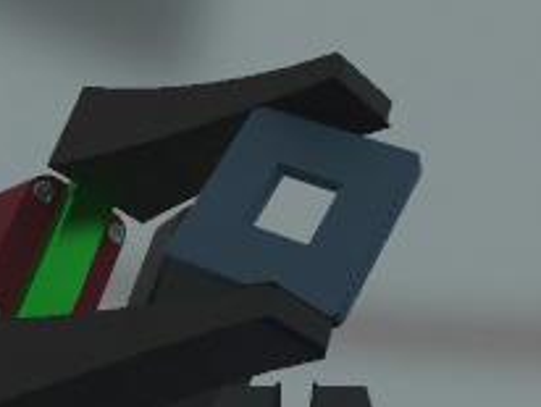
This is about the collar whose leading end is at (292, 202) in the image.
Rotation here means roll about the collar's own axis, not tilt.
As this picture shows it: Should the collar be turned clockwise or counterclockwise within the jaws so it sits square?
Counterclockwise

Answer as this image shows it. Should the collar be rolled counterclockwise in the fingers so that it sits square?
Yes

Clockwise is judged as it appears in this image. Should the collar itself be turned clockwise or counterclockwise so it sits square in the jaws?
Counterclockwise

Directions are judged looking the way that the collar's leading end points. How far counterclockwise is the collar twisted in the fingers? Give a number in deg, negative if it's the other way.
13
